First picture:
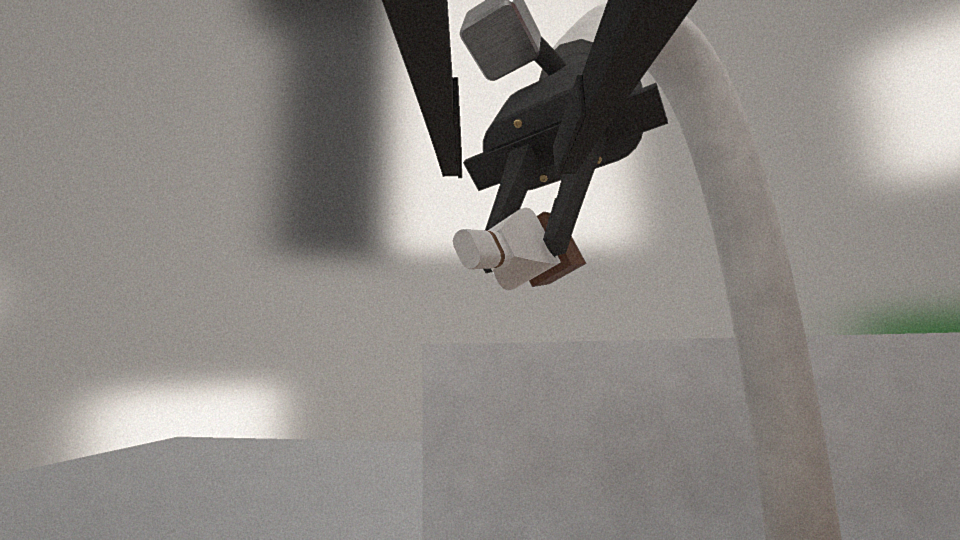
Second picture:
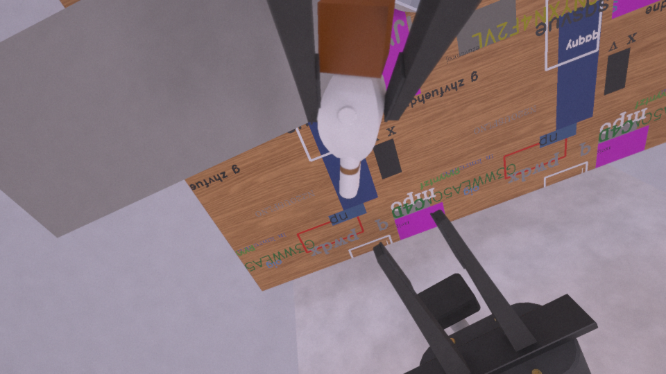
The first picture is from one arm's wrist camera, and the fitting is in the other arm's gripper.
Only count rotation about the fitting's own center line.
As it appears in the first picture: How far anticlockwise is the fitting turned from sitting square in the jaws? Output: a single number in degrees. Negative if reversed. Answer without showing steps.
15

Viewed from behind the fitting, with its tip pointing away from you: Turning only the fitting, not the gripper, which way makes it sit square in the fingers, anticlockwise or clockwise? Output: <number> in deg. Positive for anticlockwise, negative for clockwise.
15

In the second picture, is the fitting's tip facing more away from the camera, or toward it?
Away
